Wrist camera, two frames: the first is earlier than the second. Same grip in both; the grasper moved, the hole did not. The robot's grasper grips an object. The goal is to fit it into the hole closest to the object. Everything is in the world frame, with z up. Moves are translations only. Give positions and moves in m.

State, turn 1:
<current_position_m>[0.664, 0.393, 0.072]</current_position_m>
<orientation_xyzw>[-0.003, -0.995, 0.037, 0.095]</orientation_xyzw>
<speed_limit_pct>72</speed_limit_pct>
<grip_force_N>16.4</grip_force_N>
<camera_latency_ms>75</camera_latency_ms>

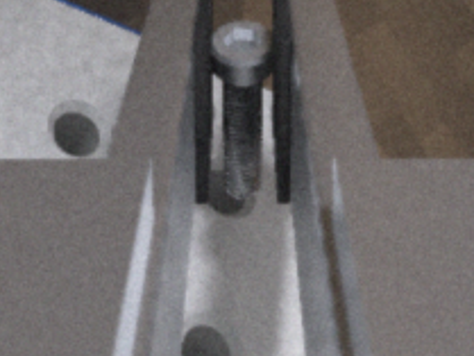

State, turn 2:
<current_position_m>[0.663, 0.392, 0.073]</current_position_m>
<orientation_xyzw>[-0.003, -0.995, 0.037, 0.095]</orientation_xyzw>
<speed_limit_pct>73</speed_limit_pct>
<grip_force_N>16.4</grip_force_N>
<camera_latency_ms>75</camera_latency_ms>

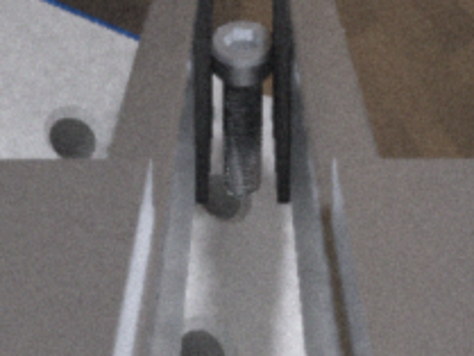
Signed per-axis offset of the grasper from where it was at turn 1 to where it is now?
[-0.001, -0.001, 0.001]
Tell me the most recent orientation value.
[-0.003, -0.995, 0.037, 0.095]
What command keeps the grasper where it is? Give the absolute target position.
[0.663, 0.392, 0.073]
